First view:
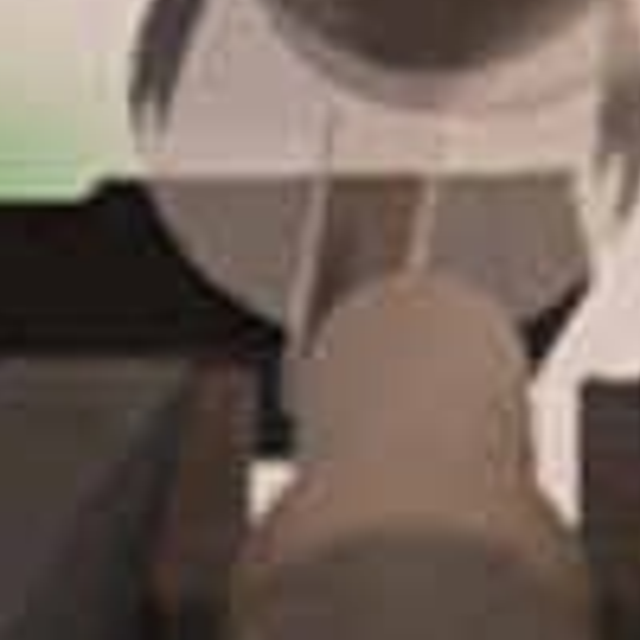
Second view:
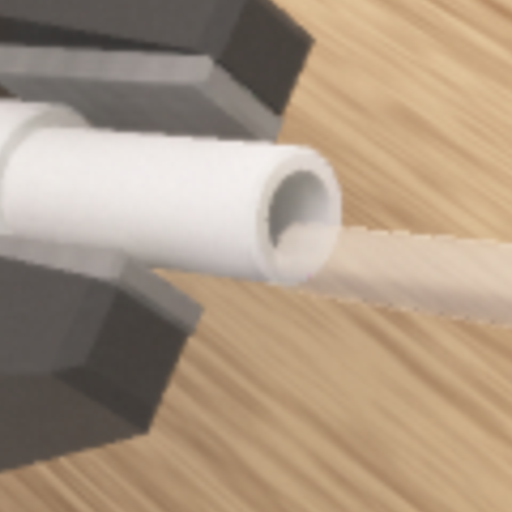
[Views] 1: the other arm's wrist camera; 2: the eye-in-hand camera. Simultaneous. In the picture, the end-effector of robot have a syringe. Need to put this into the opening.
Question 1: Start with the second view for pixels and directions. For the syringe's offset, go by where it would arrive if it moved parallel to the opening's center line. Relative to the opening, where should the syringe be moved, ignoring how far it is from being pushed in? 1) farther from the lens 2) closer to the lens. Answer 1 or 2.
1

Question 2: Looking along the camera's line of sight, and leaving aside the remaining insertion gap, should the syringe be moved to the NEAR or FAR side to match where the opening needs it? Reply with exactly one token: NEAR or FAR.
FAR

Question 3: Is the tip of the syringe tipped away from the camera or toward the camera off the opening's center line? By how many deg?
toward, 13 degrees

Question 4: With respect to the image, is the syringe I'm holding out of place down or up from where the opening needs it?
down

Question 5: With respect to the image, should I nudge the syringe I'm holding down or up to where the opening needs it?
up
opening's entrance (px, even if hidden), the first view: (417, 383)
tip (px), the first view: (336, 391)
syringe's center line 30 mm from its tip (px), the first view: (402, 49)
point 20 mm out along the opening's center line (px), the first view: (420, 231)
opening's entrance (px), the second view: (300, 216)
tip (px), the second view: (292, 256)
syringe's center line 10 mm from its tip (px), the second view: (441, 276)
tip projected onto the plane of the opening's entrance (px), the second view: (273, 254)
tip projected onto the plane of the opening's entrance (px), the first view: (334, 405)

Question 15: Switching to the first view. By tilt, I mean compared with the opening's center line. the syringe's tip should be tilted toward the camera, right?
yes

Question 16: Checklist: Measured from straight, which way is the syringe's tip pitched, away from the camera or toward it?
The tip is pitched 12° away from the camera.
